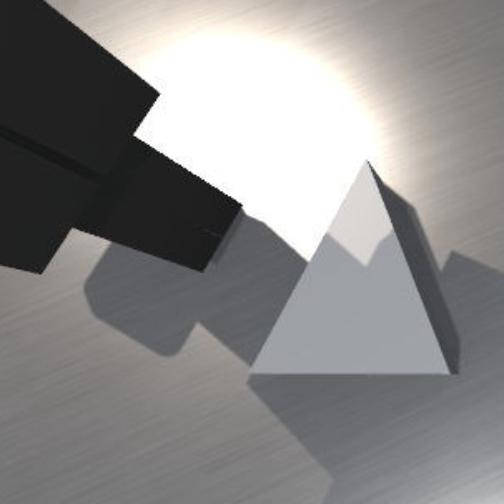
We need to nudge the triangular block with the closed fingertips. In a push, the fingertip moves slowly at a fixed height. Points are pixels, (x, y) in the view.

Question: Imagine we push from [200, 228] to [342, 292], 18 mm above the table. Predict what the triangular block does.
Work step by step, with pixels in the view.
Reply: In the view, it goes mostly right.
The center of mass is at [365, 302]. Projected to the push's height, it's at [359, 298].
The push's line passes through the center of mass.
Pushing right, through the center of mass, slides it with almost no turn.
Answer: It slides along with almost no turn.
